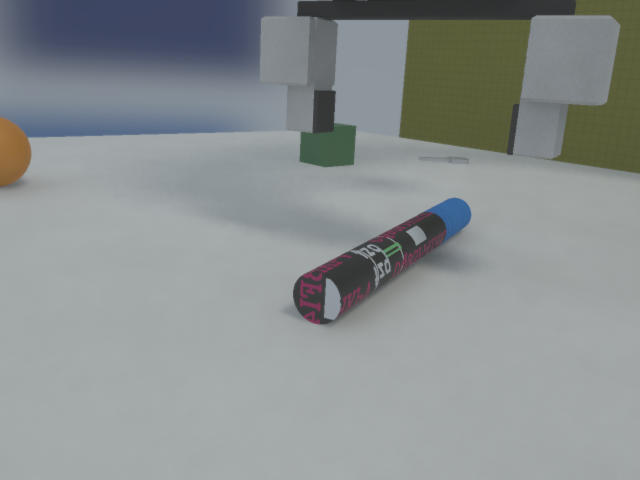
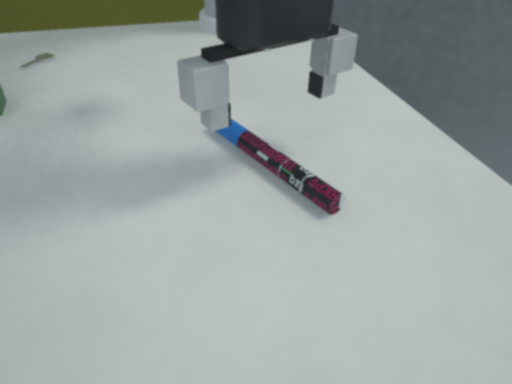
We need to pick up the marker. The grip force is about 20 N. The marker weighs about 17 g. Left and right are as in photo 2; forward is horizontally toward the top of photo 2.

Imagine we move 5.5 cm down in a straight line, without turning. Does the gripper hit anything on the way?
Yes
